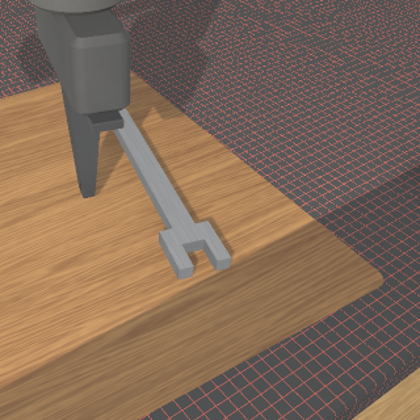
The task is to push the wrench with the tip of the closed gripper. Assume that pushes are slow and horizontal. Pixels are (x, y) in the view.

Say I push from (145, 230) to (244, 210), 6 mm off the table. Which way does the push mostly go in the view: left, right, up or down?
right

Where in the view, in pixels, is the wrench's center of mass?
(158, 186)

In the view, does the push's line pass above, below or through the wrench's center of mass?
Below it

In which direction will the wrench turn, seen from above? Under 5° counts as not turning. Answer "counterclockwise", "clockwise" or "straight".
counterclockwise
